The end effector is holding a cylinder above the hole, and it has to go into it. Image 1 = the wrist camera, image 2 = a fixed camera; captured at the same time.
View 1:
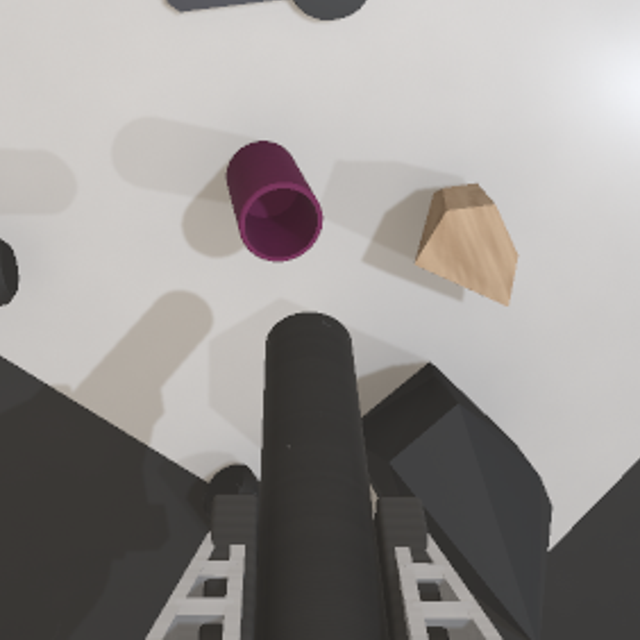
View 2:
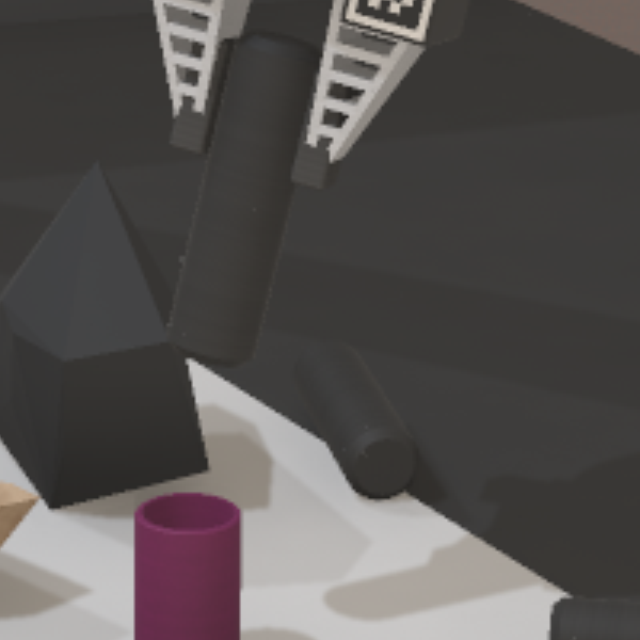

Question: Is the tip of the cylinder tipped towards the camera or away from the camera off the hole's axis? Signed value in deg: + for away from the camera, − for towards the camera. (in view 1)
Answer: -6

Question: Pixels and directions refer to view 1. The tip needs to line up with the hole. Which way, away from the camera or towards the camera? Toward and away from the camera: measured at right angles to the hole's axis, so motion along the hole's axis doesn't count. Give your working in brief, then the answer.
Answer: View 1: tip at (308, 339), hole at (281, 223)
View 2: tip at (208, 355), hole at (188, 512)
Let g be the gap along the axis, d the offset away from view 1's camera, and s the offset to the right in view 1
s ≈ -3.6 mm
In view 1 it looks 23.7 mm out along the axis: 0.44 g + 0.9 d + 0.02 s = 23.7
In view 2 it looks 30.2 mm out along the axis: 0.92 g + 0.38 d = 30.2
Solving: g = 27.5 mm, d = 13.0 mm
Final answer: Towards

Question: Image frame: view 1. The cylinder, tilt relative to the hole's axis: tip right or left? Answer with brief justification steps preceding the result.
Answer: Tip at (308, 339)
50 mm back along its center line: (319, 603)
If it were straight, that would be at (385, 555)
The difference has a component of 80.6 px left
At about 7.49 px/mm, that's 80.6 / 7.49 = 10.8 mm
Its back end leans asin(10.8 / 50) = 12° that way, so its tip points right
Final answer: Right
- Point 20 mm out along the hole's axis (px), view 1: (297, 262)
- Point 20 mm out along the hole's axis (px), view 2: (189, 414)
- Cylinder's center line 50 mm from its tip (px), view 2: (268, 106)
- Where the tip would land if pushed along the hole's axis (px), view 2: (206, 486)
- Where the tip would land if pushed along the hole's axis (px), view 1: (285, 274)

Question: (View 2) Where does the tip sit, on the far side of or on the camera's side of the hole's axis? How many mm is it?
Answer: Far side, 13.2 mm

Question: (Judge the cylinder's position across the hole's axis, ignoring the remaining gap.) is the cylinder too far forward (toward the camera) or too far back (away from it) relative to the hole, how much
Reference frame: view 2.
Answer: too far back, 13.2 mm
